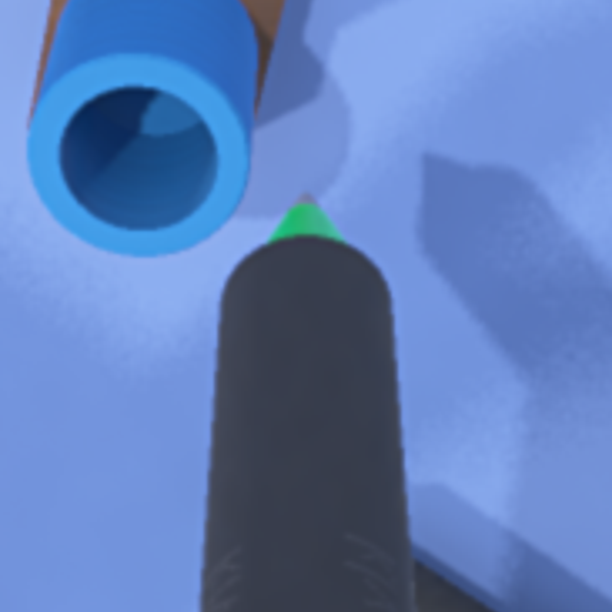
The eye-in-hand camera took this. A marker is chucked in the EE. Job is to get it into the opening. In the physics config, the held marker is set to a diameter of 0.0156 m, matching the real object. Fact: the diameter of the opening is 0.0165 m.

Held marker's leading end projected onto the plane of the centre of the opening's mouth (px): (306, 153)
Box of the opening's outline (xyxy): [58, 86, 218, 230]
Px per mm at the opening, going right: 9.7
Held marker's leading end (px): (305, 199)
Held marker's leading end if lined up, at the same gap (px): (131, 206)
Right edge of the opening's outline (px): (218, 167)
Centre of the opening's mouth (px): (138, 160)
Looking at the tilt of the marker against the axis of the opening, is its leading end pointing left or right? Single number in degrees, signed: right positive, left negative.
0
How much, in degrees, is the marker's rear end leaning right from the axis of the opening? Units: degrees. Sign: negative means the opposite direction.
0
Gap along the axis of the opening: 1.03 cm
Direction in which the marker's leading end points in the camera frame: [0.01, -0.57, 0.82]
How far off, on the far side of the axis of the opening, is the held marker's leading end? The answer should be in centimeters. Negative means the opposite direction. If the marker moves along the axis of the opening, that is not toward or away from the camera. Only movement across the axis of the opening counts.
-0.25
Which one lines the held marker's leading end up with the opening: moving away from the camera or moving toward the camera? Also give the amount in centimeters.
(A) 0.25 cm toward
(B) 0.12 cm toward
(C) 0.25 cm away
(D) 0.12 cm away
C
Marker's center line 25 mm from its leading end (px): (306, 329)
